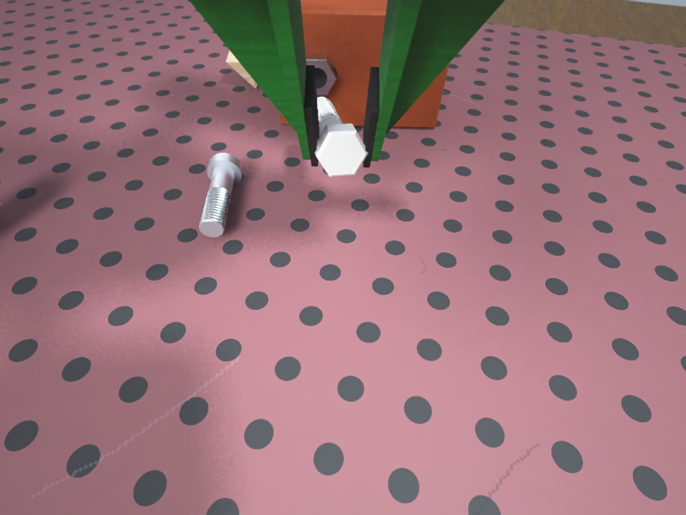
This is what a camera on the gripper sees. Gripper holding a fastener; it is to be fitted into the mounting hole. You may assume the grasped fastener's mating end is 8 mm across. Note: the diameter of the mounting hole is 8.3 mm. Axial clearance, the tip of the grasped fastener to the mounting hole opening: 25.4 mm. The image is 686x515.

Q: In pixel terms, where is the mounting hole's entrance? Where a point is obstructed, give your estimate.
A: (317, 78)
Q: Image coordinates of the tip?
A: (321, 107)
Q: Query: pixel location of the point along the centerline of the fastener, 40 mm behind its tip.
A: (340, 149)
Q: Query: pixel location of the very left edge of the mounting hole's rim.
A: (306, 76)
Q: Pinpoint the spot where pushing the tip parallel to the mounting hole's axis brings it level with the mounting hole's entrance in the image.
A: (324, 76)
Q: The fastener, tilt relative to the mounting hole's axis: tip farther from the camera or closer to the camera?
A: Farther
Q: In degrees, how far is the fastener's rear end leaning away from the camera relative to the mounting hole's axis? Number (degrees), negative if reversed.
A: -13
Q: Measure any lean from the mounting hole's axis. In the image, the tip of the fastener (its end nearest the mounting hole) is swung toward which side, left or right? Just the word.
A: left
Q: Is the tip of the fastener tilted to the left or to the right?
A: The tip is tilted to the left.
